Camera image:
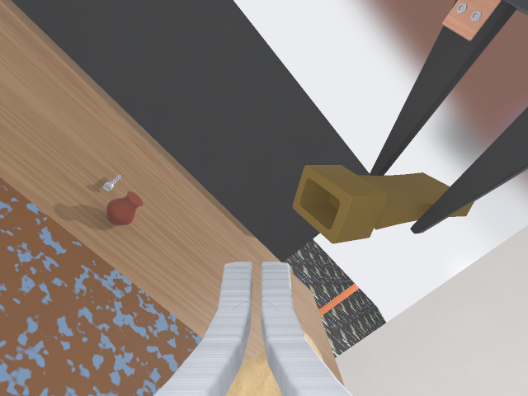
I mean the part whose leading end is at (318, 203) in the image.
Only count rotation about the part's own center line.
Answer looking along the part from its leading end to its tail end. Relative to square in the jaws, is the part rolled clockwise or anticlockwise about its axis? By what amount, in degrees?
16° anticlockwise
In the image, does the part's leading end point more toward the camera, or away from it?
Toward
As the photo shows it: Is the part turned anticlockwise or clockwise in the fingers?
Anticlockwise
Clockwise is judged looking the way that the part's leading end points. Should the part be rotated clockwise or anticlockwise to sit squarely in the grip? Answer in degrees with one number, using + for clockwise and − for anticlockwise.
-16
